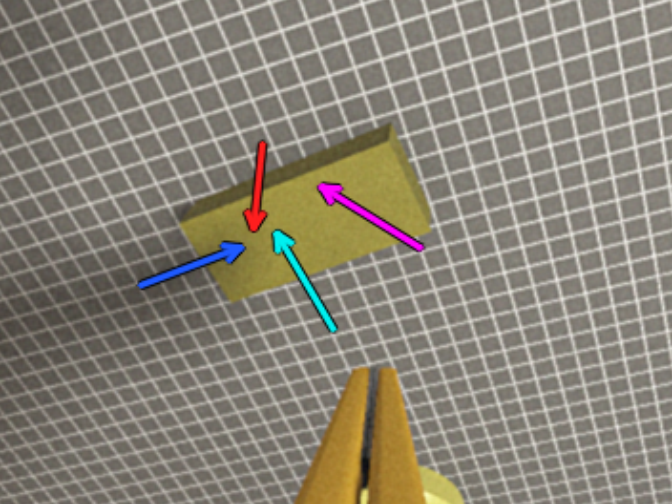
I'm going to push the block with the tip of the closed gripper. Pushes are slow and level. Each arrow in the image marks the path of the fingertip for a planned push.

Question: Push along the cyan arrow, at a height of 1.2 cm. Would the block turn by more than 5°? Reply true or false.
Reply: true
